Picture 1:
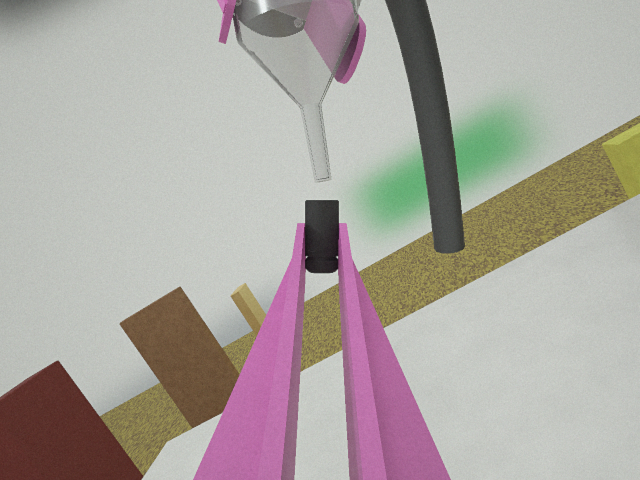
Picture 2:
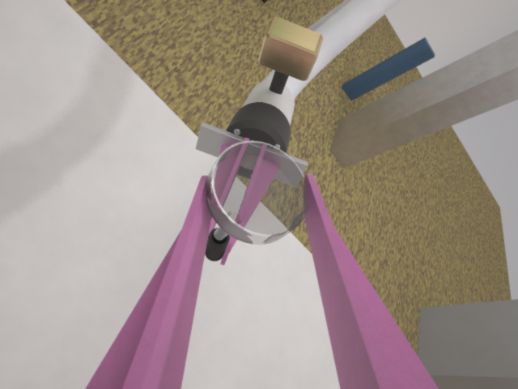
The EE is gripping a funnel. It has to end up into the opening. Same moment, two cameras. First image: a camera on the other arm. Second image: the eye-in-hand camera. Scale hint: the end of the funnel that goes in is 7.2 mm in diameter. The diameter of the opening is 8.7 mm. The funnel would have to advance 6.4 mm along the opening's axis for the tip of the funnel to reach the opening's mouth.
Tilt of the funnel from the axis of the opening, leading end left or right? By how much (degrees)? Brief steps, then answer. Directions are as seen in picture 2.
Leading end at (219, 234)
50 mm back along its center line: (253, 196)
If it were straight, that would be at (236, 185)
The difference has a component of 20.4 px right
At about 2.46 px/mm, that's 20.4 / 2.46 = 8.3 mm
Its rear end leans asin(8.3 / 50) = 10° that way, so its leading end points left
Answer: 10° left

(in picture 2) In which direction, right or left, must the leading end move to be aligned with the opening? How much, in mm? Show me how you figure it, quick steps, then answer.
Leading end at (219, 234), opening at (219, 236)
Gap along the axis ≈ 6.4 mm
Pushed straight in, it lands at (217, 239)
Its miss has a component of 0.9 px left
Scale that way ≈ 1.88 px/mm
Offset = 0.9 / 1.88 = 0.5 mm
Answer: 0.5 mm right

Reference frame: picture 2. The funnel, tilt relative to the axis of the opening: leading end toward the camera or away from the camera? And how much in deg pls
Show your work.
Leading end at (219, 234)
50 mm back along its center line: (253, 196)
If it were straight, that would be at (236, 185)
The difference has a component of 3.6 px toward the camera
At about 2.08 px/mm, that's 3.6 / 2.08 = 1.7 mm
Its rear end leans asin(1.7 / 50) = 2° that way, so its leading end points away from the camera
Answer: 2° away

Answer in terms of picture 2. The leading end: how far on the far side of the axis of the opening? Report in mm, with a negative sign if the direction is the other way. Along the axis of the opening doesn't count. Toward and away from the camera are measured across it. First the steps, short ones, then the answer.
Picture 2: leading end at (219, 234), opening at (219, 236)
Picture 1: leading end at (323, 181), opening at (321, 200)
Let g be the gap along the axis, d the offset away from picture 2's camera, and s the offset to the right in picture 2
s ≈ -0.5 mm
In picture 2 it looks 0.9 mm out along the axis: 0.42 g + 0.91 d = 0.9
In picture 1 it looks 6.4 mm out along the axis: 1.0 g + 0.01 d = 6.4
Solving: g = 6.4 mm, d = -2.0 mm
Answer: -2.0
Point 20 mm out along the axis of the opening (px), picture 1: (321, 138)
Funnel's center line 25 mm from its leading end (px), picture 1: (310, 106)
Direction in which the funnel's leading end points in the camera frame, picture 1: [0.17, 0.98, 0.05]
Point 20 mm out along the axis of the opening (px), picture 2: (225, 220)
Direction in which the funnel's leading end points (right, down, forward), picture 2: [-0.37, 0.40, 0.84]
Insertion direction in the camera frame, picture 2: [-0.23, 0.49, 0.84]
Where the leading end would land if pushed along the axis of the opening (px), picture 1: (323, 200)

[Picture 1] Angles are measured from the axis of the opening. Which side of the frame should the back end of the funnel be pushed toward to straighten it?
Right

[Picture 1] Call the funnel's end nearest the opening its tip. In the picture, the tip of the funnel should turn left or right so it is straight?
left
